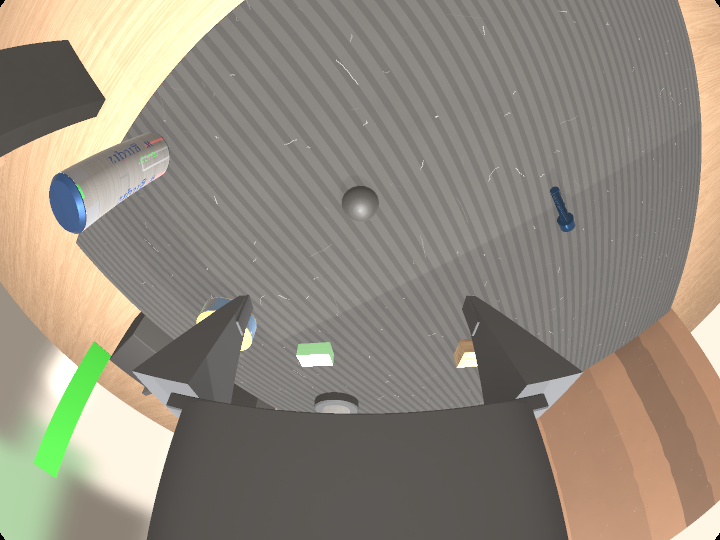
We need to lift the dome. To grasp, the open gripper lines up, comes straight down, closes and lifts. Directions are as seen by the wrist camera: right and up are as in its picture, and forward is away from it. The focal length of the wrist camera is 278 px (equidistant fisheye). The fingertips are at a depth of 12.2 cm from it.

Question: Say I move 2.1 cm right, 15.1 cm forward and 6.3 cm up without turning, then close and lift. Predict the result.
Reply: A finger catches its edge, and pushes it aside.

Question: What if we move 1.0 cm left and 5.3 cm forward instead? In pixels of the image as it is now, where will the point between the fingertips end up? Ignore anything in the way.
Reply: (343, 293)

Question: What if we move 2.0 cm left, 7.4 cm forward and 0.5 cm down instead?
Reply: (329, 297)
